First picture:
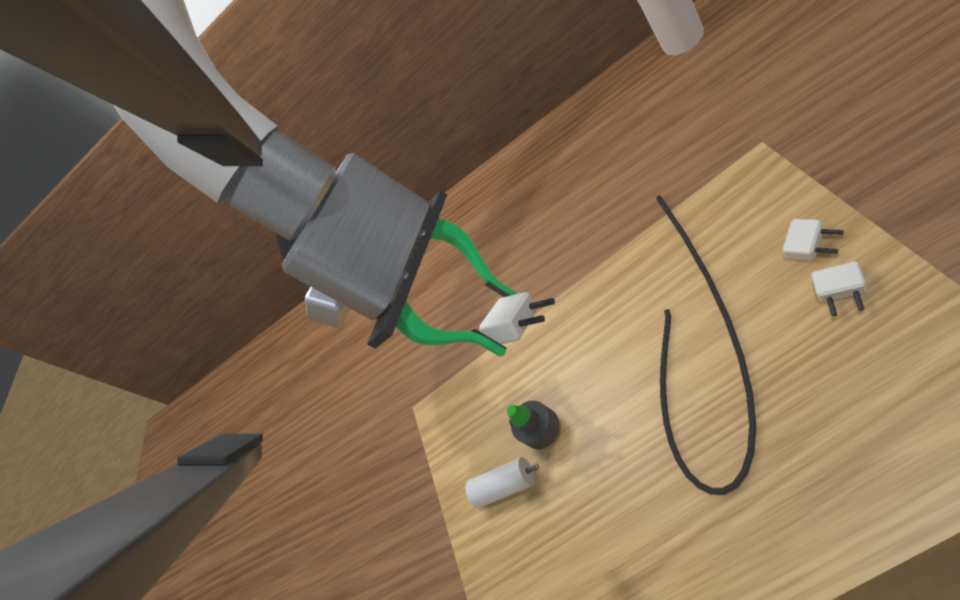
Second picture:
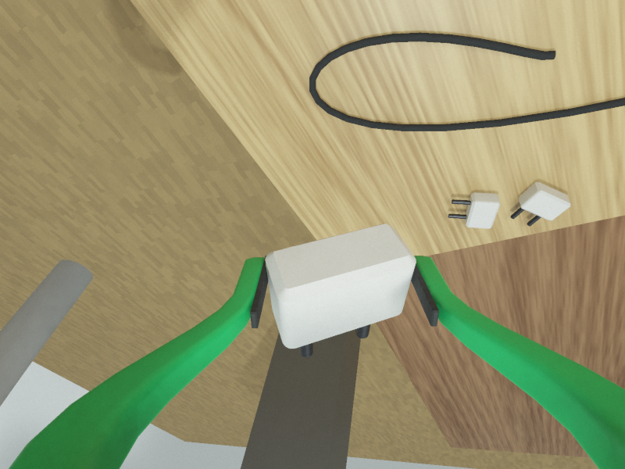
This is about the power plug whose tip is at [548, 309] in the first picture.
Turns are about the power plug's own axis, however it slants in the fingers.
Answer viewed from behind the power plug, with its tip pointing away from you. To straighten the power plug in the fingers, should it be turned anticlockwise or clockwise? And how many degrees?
Clockwise, 19°
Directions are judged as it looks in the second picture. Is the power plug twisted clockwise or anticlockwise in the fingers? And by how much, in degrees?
Anticlockwise, 19°
